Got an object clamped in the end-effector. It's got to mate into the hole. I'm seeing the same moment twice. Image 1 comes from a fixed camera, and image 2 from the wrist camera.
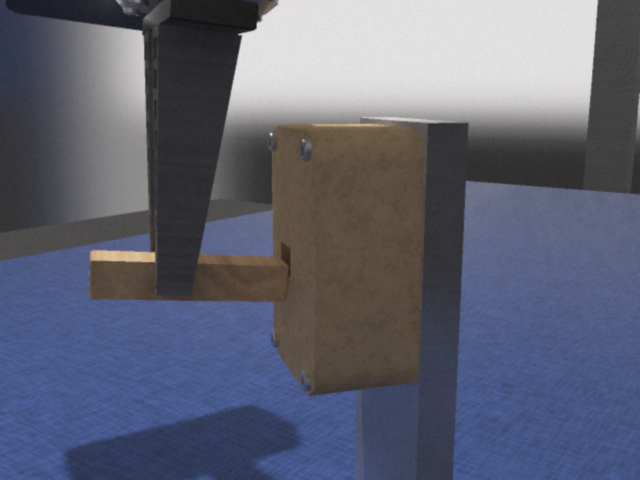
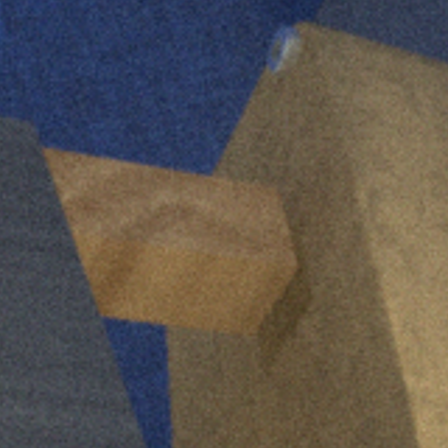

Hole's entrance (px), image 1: (285, 263)
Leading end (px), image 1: (283, 279)
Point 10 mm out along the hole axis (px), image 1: (254, 265)
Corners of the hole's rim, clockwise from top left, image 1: (280, 241), (290, 248), (290, 286), (281, 277)
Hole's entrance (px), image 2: (280, 298)
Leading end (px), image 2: (270, 262)
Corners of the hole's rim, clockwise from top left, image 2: (297, 220), (313, 301), (263, 376), (252, 295)
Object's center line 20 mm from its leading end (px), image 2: (95, 236)
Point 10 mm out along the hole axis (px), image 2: (193, 279)
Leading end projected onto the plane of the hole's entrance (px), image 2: (275, 263)
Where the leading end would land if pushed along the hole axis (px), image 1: (285, 279)

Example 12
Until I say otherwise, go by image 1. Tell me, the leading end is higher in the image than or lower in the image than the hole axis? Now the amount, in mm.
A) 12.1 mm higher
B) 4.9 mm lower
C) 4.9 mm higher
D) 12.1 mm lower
B

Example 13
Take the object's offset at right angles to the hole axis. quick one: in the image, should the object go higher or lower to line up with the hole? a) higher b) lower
a

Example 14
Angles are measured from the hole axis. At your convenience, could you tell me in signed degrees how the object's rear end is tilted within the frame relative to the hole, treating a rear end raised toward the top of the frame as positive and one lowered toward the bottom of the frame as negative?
+5.5°

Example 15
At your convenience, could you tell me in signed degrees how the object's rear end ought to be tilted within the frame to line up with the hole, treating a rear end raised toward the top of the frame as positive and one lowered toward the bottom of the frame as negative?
-5.5°

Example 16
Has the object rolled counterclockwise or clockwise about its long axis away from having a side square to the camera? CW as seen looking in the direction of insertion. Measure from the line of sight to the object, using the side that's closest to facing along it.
Clockwise

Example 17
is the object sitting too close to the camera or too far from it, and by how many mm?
too far from the camera, 1.4 mm

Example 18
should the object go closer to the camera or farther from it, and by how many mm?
closer to the camera, 1.4 mm

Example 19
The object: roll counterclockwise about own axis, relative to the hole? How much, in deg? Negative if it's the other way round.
-2.3

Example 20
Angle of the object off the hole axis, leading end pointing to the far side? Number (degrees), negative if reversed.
1.8

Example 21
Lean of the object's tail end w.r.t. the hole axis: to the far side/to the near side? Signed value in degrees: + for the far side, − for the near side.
-1.8

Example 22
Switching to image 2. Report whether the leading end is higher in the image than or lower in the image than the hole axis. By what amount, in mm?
Higher, 3.5 mm

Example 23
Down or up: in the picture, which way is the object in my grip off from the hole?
up

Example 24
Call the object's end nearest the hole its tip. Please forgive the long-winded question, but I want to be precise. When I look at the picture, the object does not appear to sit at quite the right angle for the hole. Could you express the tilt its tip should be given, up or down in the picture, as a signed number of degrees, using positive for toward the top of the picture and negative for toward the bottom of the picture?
-4.1°

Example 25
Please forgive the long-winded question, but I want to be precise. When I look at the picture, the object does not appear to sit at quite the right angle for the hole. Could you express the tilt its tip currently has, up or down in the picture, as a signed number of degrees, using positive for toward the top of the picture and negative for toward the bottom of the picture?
+4.1°
